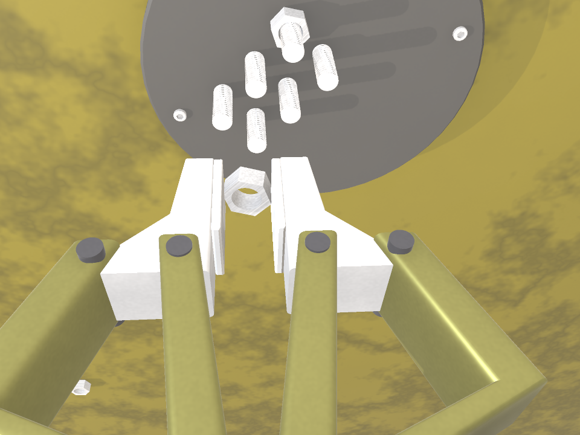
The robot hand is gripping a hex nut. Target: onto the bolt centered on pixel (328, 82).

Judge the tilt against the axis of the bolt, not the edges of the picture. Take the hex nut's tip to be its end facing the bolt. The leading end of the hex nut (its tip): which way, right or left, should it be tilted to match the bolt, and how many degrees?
Left, 7°
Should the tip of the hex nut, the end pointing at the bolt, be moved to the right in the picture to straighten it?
No
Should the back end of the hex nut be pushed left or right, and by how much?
Right, 7°
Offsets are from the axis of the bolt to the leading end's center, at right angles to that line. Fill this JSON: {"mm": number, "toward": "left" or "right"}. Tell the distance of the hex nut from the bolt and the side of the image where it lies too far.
{"mm": 22, "toward": "left"}
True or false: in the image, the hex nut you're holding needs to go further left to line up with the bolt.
False
